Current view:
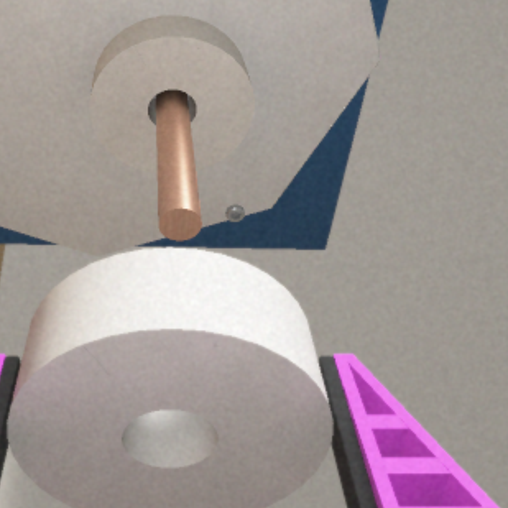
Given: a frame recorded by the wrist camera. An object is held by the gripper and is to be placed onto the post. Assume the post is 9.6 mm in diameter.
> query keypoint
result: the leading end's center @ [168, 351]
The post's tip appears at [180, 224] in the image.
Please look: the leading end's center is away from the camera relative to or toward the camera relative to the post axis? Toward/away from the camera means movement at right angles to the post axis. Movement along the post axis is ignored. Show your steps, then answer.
Leading end at [168, 351], post at [180, 224]
Gap along the axis ≈ 31.1 mm
Pushed straight on, it lands at [164, 217]
Its miss has a component of 7.8 px toward the camera
Scale that way ≈ 3.39 px/mm
Offset = 7.8 / 3.39 = 2.3 mm
Final answer: toward

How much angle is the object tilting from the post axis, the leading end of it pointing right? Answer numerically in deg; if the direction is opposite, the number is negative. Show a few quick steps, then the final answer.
Leading end at [168, 351]
10 mm back along its center line: [169, 411]
If it were straight, that would be at [171, 412]
The difference has a component of 1.4 px left
At about 6.47 px/mm, that's 1.4 / 6.47 = 0.2 mm
Its rear end leans asin(0.2 / 10) = 1° that way, so its leading end points right
Final answer: 1

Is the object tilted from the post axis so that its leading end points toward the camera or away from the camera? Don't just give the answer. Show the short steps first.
Leading end at [168, 351]
10 mm back along its center line: [169, 411]
If it were straight, that would be at [171, 412]
The difference has a component of 1.3 px toward the camera
At about 3.82 px/mm, that's 1.3 / 3.82 = 0.3 mm
Its rear end leans asin(0.3 / 10) = 2° that way, so its leading end points away from the camera
Final answer: away

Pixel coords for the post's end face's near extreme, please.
[179, 208]

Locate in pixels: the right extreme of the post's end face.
[202, 223]

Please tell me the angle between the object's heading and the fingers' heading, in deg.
0°
